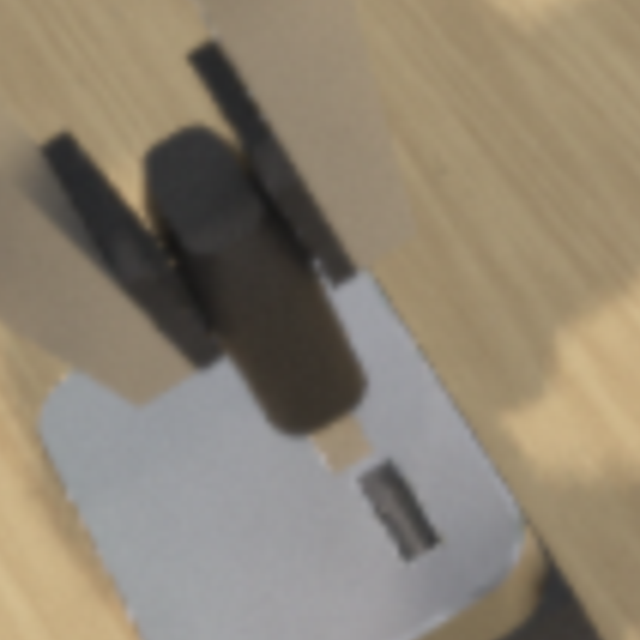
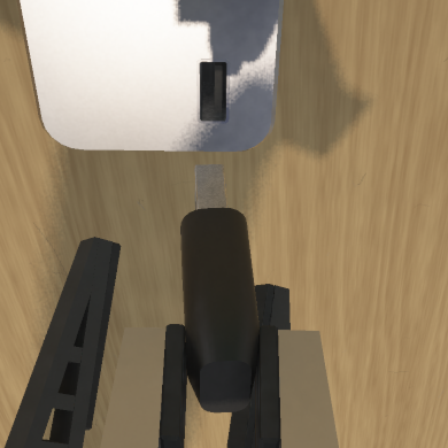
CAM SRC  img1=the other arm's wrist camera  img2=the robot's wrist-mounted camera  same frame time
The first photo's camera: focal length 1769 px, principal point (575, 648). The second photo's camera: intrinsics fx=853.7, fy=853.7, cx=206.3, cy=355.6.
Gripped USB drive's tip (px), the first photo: (325, 418)
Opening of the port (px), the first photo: (398, 510)
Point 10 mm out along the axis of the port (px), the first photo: (371, 475)
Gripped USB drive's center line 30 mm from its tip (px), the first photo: (232, 245)
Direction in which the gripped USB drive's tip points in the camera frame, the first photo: [0.12, 0.34, 0.93]
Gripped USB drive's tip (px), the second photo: (208, 193)
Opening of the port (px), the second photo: (213, 92)
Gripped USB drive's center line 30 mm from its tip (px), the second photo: (221, 340)
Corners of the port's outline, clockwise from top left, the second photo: (199, 61), (227, 61), (225, 121), (200, 120)
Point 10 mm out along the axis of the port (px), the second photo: (211, 127)
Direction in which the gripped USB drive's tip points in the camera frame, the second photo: [-0.06, -0.79, 0.61]
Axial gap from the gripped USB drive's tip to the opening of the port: 25.6 mm
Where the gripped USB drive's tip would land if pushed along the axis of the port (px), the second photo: (212, 95)
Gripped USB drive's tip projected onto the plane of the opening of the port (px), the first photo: (400, 516)

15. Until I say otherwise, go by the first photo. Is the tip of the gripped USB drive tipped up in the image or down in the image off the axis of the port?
Down

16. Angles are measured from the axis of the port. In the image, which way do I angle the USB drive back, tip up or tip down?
Tip up

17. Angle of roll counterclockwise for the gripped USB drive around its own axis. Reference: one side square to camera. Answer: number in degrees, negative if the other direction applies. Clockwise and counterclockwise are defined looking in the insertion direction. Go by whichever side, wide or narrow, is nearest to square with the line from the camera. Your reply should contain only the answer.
2

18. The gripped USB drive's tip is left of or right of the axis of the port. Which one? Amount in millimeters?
Right, 0.2 mm

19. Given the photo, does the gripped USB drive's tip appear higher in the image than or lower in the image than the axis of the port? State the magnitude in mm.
Lower, 0.7 mm
